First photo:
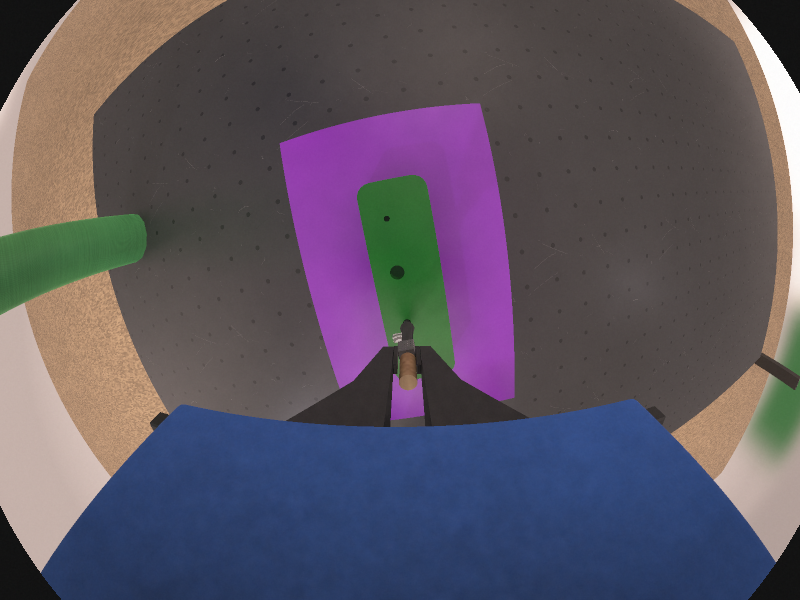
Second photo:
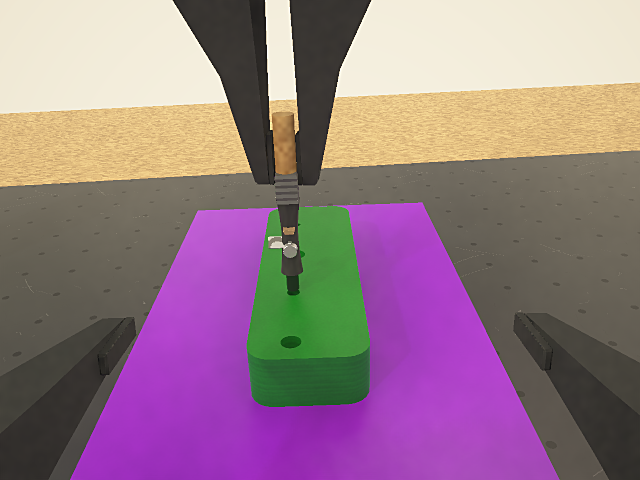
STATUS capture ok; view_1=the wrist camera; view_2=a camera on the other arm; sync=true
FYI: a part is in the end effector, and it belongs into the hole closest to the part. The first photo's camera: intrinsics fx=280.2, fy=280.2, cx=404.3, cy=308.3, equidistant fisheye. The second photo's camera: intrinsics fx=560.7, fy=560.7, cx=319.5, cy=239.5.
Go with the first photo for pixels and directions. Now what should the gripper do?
It's lined up and straight, so slide it straight in.
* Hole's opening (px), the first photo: [407, 323]
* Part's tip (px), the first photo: [407, 323]
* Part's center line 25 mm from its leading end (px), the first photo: [407, 342]
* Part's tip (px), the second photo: [293, 288]
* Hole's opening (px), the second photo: [293, 292]
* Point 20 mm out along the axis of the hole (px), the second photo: [290, 240]
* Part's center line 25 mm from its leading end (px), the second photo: [289, 222]
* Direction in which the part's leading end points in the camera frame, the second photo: [0.03, 0.90, 0.43]
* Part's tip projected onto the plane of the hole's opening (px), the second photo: [293, 292]
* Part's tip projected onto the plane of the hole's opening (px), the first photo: [407, 322]
